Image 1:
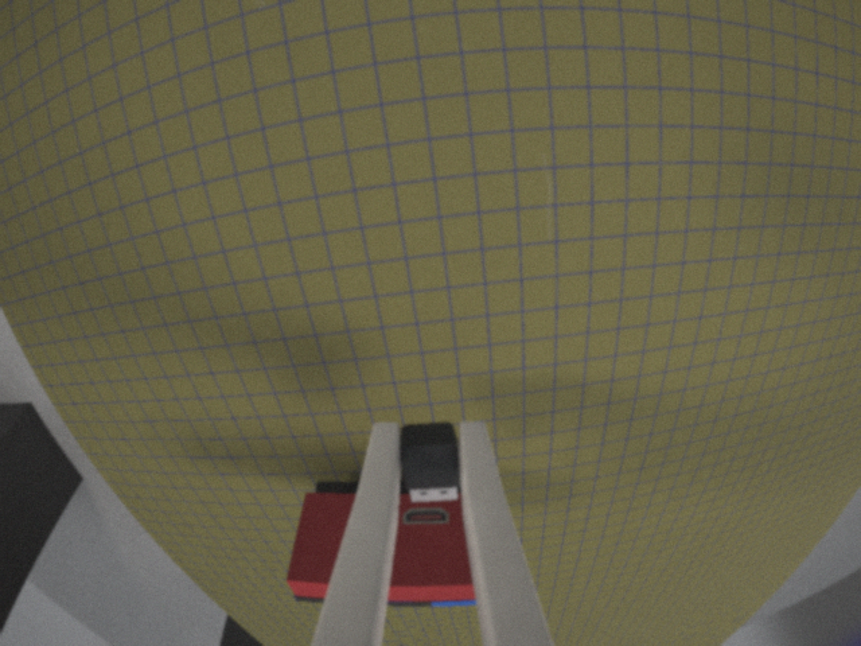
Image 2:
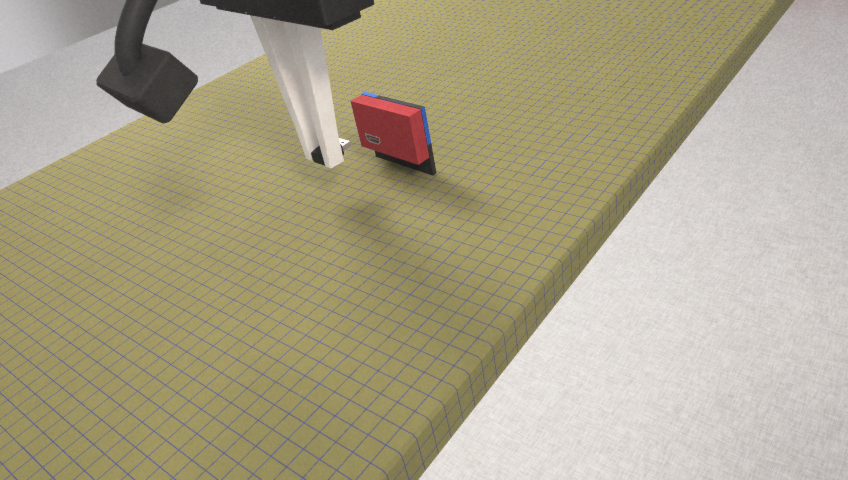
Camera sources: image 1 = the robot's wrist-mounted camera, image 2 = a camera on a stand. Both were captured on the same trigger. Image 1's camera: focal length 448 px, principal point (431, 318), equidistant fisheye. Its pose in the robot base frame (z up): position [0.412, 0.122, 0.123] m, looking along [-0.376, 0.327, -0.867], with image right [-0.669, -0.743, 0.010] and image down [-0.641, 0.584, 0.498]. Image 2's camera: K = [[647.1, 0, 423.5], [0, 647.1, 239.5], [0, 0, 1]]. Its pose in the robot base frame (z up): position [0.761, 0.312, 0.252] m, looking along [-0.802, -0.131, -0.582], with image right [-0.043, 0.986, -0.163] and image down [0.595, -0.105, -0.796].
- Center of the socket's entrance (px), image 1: (425, 515)
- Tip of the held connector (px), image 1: (434, 495)
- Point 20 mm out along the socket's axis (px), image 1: (423, 482)
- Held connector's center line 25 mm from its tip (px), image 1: (427, 440)
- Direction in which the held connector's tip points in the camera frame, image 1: [0.08, 0.87, 0.49]
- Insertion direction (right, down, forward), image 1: [0.03, 0.87, 0.50]
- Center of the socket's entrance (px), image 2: (373, 139)
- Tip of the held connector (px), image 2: (344, 141)
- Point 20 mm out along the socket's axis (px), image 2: (354, 150)
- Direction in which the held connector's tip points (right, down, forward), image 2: [0.63, -0.54, 0.55]
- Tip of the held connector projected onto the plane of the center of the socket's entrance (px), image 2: (367, 127)
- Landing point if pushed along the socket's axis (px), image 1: (436, 536)

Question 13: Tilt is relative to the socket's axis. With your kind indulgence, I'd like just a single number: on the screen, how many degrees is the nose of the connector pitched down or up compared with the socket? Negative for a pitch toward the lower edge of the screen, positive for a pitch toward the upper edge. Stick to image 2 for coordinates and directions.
+2.0°

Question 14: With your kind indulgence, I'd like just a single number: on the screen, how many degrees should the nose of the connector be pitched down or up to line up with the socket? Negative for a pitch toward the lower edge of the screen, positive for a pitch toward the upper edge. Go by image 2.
-2.0°

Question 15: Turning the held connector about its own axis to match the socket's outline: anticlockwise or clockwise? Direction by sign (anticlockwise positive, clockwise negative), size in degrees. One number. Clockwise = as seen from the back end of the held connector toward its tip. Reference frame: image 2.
0.0

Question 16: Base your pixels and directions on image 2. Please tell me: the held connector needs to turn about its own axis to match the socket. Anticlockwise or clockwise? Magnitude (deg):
0.0 deg

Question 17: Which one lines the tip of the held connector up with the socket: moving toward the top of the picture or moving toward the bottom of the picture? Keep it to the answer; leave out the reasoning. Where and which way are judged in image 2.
Down

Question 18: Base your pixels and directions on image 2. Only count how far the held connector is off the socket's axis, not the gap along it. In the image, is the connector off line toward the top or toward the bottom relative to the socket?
Toward the top

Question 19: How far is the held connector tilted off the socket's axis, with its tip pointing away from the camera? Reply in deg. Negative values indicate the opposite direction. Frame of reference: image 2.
2.2

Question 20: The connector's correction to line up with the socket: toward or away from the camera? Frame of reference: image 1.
Away

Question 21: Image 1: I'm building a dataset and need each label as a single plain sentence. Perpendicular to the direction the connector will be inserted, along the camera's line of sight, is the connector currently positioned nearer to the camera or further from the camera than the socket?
It is positioned nearer to the camera.
